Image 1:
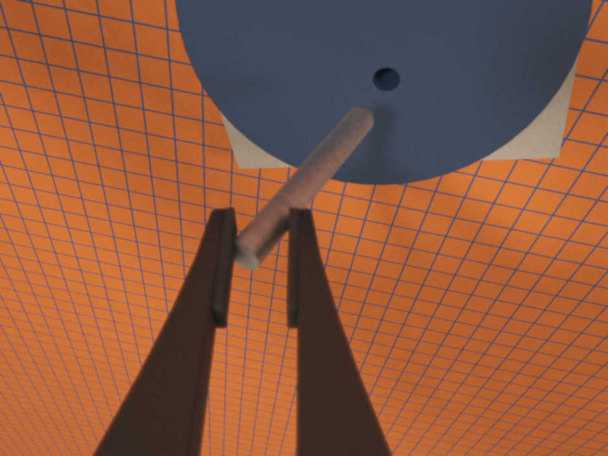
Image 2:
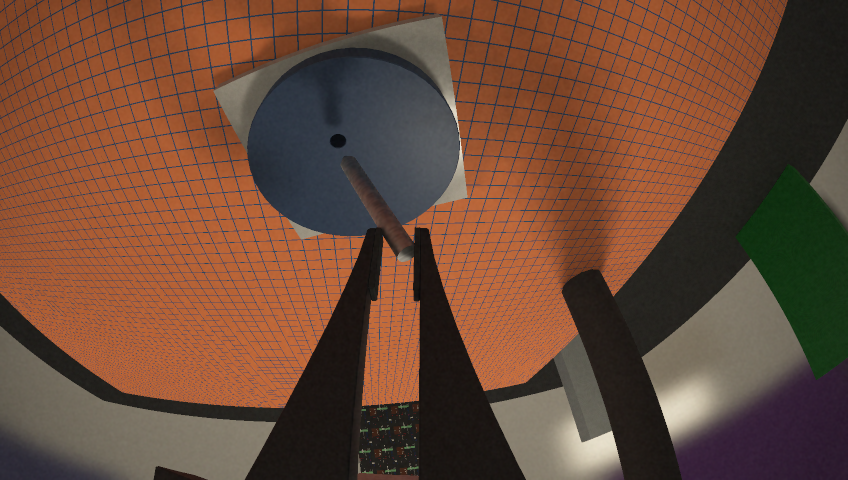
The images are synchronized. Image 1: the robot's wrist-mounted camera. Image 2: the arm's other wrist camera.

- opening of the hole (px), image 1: [386, 80]
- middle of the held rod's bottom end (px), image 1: [367, 111]
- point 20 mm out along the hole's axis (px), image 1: [381, 121]
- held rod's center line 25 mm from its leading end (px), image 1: [323, 162]
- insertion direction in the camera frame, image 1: [0.16, -0.72, 0.68]
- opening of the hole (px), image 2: [338, 141]
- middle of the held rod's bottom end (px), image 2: [345, 158]
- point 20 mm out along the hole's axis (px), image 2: [336, 165]
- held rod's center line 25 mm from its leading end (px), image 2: [366, 191]
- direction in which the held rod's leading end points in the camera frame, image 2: [-0.49, -0.67, 0.56]
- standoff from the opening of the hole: 15.7 mm
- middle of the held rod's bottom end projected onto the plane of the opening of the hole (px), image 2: [346, 140]
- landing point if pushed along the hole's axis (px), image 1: [372, 79]
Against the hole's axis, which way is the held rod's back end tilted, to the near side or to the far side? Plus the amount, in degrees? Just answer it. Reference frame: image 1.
1 degree to the near side
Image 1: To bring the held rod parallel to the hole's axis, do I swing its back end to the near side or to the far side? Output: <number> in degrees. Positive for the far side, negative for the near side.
1
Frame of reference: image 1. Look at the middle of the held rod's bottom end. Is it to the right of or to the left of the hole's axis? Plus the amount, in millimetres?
3.9 mm left
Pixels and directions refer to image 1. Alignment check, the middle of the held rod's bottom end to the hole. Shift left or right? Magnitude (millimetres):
3.9 mm right
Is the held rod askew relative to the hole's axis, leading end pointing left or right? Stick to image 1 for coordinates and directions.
right
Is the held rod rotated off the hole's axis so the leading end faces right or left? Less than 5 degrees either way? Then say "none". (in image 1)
right
